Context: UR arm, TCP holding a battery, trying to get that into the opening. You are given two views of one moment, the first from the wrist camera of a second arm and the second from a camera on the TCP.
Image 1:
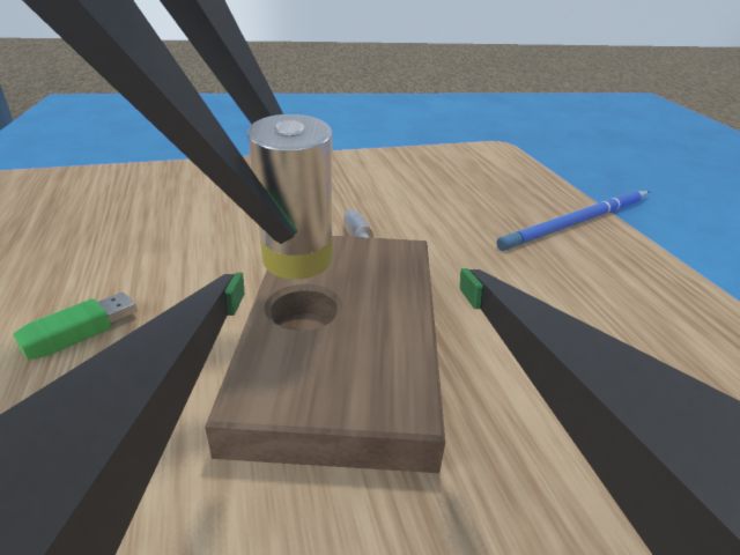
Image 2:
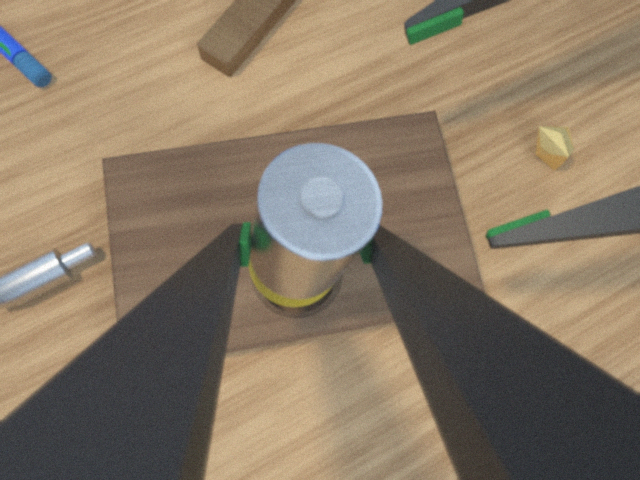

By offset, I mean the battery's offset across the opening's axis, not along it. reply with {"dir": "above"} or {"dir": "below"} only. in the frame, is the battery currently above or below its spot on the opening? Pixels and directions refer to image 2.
{"dir": "below"}

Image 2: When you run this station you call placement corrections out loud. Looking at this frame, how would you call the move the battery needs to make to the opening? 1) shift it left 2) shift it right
2

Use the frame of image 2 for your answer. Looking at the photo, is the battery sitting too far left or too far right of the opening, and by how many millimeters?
Too far left, 1.5 mm

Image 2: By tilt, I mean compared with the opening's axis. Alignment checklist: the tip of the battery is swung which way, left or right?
left

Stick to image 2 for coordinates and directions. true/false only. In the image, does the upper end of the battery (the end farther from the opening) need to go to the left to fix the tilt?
true

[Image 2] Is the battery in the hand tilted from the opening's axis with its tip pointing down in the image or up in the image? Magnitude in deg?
Down, 2 deg

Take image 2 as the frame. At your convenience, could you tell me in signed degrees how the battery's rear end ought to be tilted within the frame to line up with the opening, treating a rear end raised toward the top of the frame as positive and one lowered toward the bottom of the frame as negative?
-2°
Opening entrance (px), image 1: x=303, y=305
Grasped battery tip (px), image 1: x=297, y=257
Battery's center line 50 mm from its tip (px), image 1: x=289, y=130
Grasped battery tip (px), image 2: x=293, y=263
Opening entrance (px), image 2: x=297, y=272
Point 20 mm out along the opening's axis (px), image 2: x=298, y=257
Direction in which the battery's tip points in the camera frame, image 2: [-0.16, 0.30, 0.94]
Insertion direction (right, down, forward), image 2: [-0.06, 0.28, 0.96]
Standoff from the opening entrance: 21.0 mm
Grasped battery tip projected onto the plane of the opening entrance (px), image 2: x=292, y=278
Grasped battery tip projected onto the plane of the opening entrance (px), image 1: x=299, y=302
